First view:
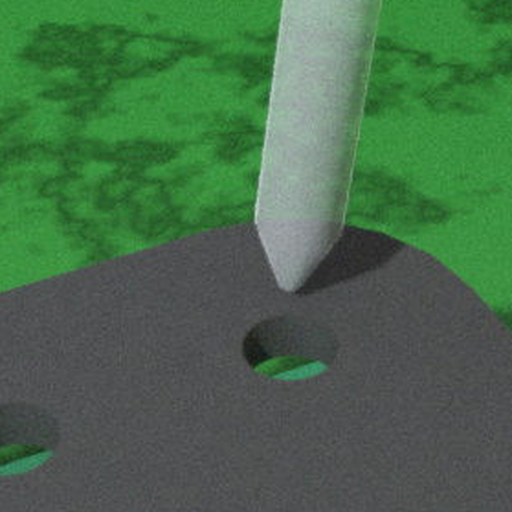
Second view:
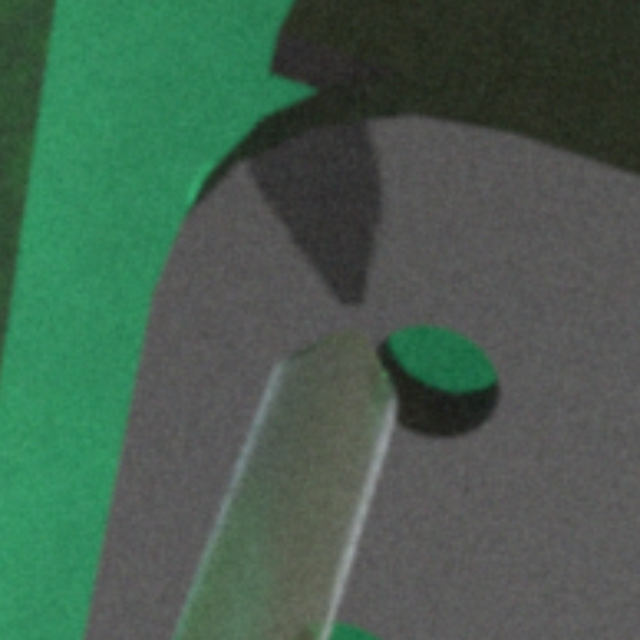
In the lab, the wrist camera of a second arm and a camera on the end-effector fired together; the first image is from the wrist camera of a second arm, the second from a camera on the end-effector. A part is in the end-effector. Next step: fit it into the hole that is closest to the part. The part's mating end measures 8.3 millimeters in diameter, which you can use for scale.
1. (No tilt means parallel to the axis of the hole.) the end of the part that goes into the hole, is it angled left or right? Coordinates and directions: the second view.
left

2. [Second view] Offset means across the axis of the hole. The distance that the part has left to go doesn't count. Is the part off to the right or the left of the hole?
It's off to the left.

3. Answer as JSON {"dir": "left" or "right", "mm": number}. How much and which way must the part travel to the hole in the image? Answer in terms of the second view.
{"dir": "right", "mm": 6}

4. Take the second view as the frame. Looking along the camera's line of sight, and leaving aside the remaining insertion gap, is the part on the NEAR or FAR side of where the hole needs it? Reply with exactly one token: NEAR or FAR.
NEAR

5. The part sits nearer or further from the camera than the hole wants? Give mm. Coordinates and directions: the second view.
Nearer, 2 mm.

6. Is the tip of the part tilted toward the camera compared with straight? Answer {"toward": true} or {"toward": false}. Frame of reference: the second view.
{"toward": false}

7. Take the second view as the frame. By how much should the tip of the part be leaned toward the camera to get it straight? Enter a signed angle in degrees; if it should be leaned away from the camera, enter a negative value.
8°

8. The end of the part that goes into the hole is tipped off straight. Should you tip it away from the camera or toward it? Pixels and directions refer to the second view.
toward
